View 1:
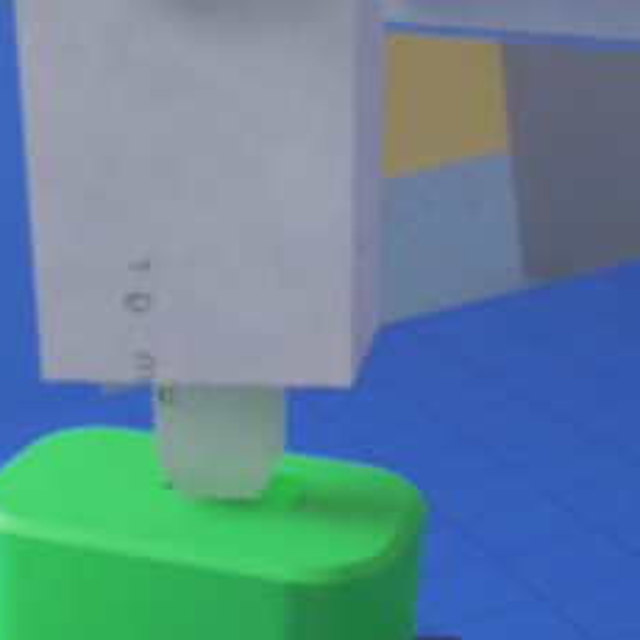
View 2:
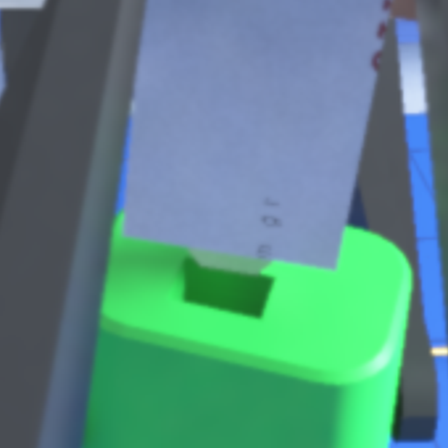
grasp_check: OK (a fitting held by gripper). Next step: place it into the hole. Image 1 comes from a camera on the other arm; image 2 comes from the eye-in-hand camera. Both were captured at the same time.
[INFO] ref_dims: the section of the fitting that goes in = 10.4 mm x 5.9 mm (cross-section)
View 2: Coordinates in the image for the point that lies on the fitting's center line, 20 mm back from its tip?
[247, 142]
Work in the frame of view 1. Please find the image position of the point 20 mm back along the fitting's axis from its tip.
[216, 260]
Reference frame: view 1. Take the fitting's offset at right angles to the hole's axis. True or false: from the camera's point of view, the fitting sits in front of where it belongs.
True
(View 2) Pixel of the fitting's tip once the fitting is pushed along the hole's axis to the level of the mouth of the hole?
[230, 263]
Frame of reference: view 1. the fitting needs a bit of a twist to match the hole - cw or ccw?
cw
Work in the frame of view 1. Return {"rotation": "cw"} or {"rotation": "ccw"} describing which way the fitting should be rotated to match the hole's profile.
{"rotation": "cw"}
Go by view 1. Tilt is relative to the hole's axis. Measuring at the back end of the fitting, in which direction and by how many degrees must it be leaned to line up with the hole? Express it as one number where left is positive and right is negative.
-3°
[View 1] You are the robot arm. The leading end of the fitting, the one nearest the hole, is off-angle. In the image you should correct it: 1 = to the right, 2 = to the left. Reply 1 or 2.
2
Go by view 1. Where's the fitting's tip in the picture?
[222, 490]
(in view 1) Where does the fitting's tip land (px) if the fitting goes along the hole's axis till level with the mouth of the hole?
[222, 499]
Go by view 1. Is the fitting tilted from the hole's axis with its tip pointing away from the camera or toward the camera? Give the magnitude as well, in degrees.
4° toward
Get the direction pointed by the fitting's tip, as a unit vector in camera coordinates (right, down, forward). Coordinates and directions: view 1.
[0.03, 0.91, 0.42]
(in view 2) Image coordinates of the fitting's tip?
[231, 258]
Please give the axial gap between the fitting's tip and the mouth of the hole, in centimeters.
0.09
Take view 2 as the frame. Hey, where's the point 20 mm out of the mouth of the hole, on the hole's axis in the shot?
[229, 162]
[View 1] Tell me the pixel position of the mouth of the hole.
[236, 482]
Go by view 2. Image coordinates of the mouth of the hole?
[222, 287]
